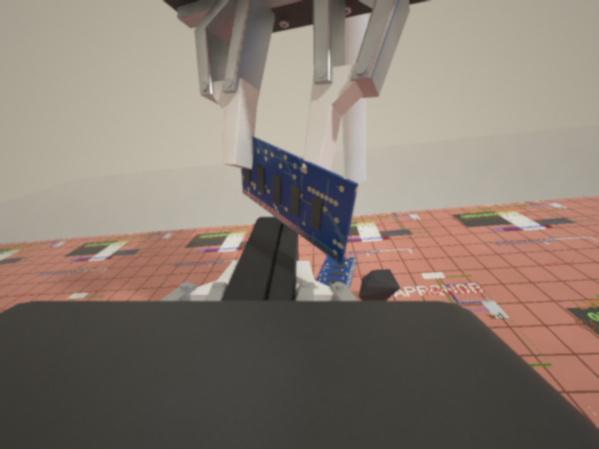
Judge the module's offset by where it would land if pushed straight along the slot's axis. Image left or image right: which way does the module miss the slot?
Image right
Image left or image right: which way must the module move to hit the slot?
Image left
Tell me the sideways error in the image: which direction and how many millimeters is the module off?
Right, 5.3 mm
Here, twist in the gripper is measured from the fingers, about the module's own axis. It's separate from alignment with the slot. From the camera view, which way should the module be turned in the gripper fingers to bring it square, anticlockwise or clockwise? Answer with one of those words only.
anticlockwise
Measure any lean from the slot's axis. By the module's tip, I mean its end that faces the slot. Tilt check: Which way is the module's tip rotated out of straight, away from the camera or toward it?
The tip is rotated 8° away from the camera.
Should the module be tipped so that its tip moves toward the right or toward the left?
Its tip should move toward the right.
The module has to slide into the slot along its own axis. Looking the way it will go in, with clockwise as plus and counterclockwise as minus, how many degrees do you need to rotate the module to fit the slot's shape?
+42°
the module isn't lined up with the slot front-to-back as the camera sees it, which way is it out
back, away from the camera
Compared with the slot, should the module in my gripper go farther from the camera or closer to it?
It should go closer to the camera.
